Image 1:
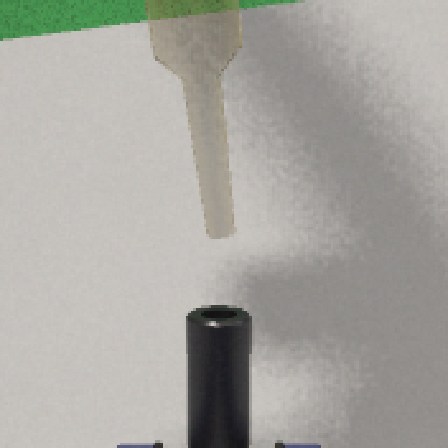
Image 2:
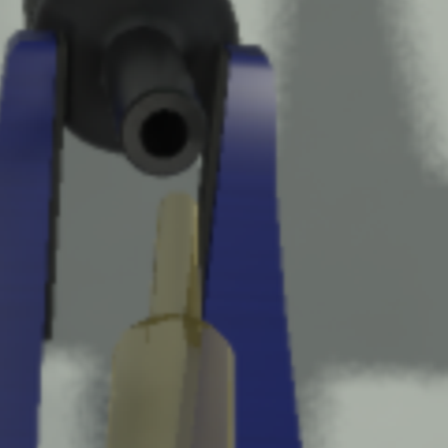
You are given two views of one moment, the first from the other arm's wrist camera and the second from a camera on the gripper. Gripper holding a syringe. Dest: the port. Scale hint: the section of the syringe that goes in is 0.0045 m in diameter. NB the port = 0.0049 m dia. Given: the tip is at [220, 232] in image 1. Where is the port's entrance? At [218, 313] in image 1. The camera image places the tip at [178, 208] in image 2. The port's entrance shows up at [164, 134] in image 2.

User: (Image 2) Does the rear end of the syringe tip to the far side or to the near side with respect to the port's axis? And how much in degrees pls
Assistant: Far side, 9.6 degrees

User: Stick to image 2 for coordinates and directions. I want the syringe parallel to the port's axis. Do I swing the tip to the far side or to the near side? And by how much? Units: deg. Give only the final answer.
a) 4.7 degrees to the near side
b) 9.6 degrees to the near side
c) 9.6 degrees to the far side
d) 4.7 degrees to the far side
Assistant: c

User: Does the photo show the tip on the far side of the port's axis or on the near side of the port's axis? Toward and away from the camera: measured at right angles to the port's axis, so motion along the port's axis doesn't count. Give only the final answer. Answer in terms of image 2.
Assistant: Far side

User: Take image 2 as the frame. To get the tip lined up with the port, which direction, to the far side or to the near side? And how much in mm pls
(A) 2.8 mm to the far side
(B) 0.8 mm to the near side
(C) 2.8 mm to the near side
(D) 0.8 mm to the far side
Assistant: C

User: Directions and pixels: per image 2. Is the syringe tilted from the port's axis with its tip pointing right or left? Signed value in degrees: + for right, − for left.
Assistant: 11.4

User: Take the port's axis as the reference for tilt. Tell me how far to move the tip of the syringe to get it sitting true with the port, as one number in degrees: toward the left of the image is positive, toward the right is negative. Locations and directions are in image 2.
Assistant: 11.4°
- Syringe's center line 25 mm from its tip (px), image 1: [194, 25]
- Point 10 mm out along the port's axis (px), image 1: [218, 239]
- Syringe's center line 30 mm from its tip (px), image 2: [170, 423]
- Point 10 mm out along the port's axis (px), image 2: [176, 171]
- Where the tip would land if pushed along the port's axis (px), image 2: [163, 164]
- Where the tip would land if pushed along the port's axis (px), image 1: [220, 320]
